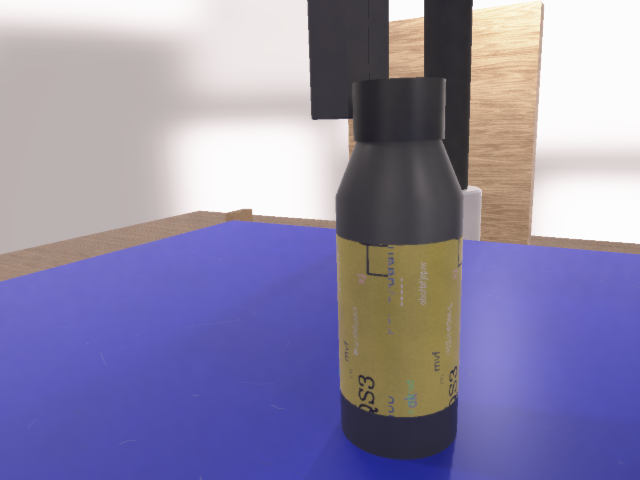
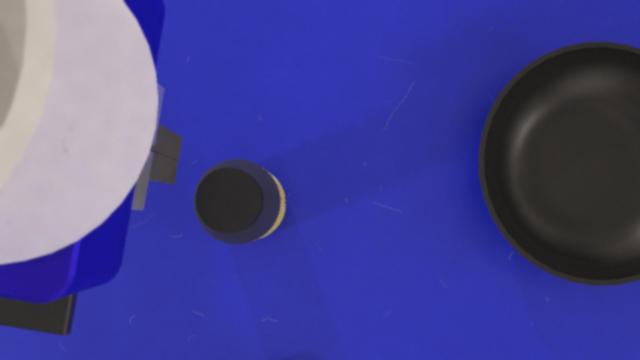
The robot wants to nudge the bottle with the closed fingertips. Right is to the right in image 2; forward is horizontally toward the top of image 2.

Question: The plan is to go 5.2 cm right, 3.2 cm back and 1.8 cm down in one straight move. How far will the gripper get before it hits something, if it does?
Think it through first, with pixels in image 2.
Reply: Path of the gripper's tip: (156, 157) to (277, 228)
Height above the table: 10.6 cm to 8.7 cm
After 1.3 cm, a finger hits the bottle at (200, 197).
Answer: About 1.3 cm
